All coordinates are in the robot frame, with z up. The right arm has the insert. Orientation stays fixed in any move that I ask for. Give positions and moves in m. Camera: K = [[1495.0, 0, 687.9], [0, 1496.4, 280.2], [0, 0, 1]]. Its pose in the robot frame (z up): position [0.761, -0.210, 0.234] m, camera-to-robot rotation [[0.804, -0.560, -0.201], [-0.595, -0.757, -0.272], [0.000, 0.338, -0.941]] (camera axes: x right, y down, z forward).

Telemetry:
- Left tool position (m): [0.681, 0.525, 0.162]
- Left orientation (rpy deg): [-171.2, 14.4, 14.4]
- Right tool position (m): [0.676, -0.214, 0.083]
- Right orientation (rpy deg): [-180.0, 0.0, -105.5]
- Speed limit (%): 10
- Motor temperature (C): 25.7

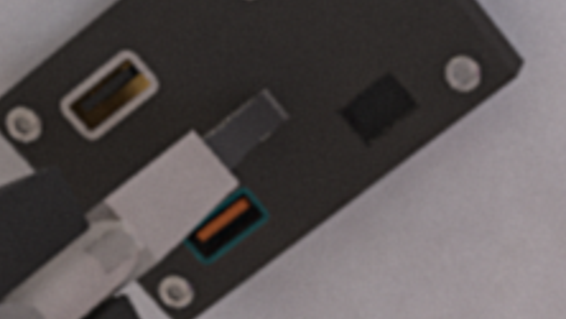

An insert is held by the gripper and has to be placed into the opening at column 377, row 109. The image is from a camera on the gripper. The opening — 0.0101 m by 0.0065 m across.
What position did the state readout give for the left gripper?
[0.681, 0.525, 0.162]
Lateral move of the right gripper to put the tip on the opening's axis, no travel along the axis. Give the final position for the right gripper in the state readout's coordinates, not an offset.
[0.692, -0.224, 0.083]
